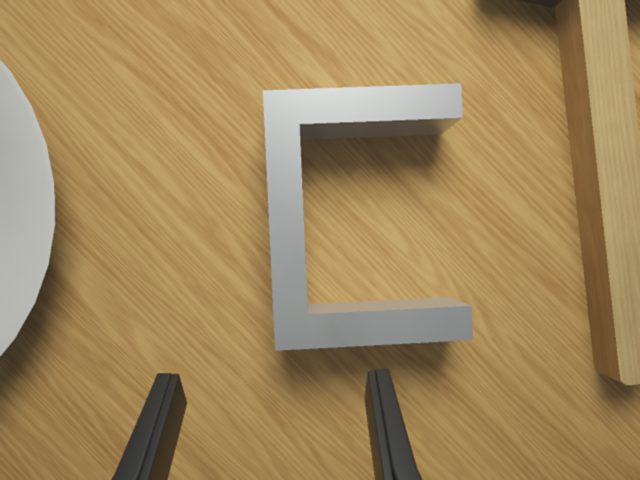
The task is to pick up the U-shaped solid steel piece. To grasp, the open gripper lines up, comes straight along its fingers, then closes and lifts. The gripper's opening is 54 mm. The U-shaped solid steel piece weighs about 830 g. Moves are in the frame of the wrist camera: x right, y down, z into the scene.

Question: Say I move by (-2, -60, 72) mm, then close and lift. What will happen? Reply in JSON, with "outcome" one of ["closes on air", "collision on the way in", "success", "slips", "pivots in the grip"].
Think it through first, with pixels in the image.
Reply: Open fingertips: (229, 205) and (344, 204)
Their height above the table: 10 mm
Way in: clear.
The fingers overlap it by 28 mm from their tips.
Width at the pads: 14 mm
Once gripped, the pads press on it head-on.
Weight: about 830 g
Center of mass: (339, 219)
The pads can hold that.
Answer: {"outcome": "success"}
